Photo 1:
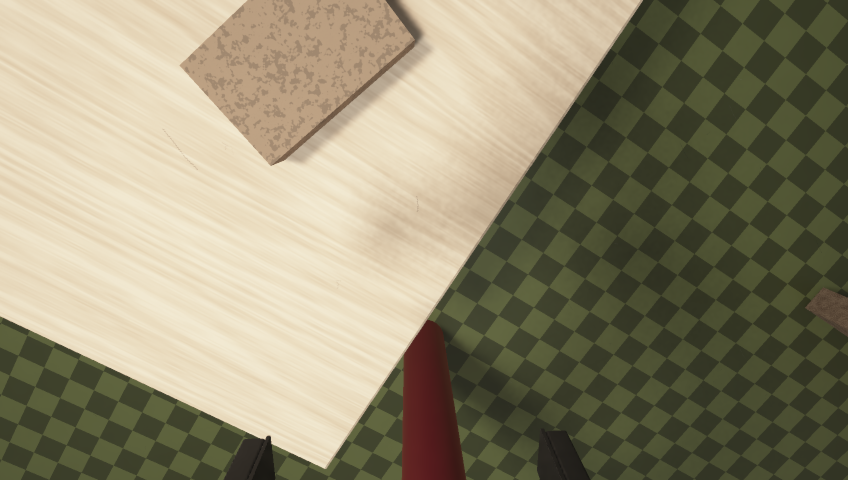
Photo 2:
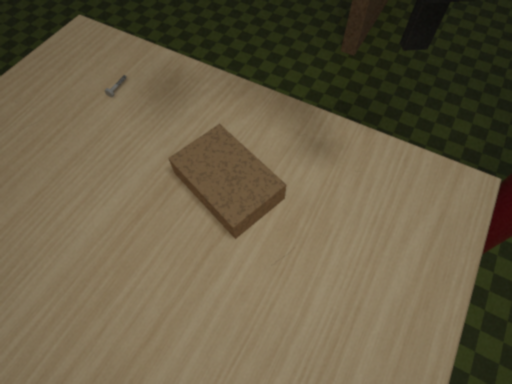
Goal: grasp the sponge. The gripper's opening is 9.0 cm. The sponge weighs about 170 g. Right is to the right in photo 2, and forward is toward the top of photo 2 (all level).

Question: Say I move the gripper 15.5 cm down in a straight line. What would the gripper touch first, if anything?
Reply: Nothing
